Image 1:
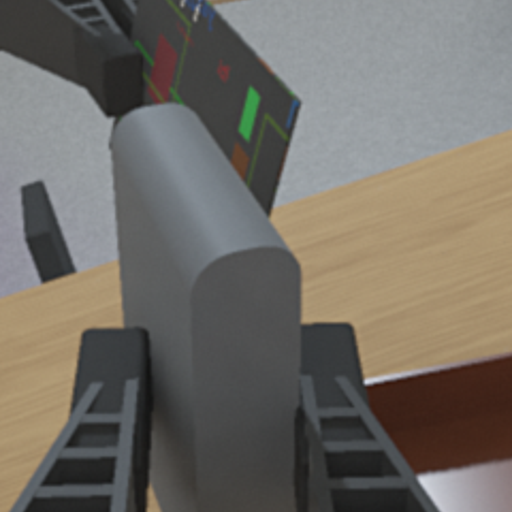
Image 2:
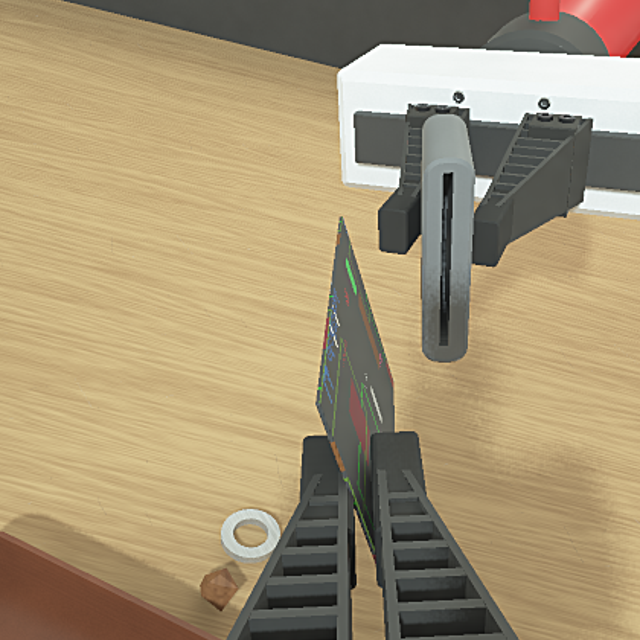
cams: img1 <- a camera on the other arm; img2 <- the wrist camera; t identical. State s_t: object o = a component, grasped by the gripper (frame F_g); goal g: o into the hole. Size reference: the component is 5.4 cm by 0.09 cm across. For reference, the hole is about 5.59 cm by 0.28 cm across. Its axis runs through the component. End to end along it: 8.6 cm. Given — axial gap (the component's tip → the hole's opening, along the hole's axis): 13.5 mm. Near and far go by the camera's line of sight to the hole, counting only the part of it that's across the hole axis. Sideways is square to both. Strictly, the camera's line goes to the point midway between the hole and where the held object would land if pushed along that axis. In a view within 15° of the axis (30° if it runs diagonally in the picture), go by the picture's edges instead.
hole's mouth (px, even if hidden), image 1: (164, 277)
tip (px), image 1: (263, 237)
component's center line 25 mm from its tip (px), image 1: (215, 170)
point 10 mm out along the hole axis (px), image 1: (147, 245)
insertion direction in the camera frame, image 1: [0.32, 0.45, -0.83]
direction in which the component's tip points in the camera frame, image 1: [0.36, 0.47, -0.81]
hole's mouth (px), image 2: (445, 264)
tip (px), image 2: (368, 303)
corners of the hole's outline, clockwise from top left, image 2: (443, 172), (453, 172), (448, 345), (439, 345)
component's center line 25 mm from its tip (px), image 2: (366, 349)
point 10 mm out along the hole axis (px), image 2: (447, 280)
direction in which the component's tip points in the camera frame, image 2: [0.00, -0.50, 0.86]
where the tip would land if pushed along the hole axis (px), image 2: (370, 280)
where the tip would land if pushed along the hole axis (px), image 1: (290, 278)
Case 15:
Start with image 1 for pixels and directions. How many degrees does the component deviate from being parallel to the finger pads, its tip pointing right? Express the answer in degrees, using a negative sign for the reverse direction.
-3
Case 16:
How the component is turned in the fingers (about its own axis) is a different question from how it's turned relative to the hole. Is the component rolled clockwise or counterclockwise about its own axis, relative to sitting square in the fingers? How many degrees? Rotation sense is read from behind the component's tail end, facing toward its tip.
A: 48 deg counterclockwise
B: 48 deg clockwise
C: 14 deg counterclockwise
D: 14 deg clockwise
C
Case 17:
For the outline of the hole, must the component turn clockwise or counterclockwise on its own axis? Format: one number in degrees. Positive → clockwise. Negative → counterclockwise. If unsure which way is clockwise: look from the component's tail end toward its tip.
14
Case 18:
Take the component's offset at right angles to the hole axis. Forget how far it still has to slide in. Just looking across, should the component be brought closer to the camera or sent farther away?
closer
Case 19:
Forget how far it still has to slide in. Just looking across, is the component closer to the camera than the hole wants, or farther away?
farther away
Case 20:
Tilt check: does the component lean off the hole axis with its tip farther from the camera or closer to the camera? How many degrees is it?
2 deg farther
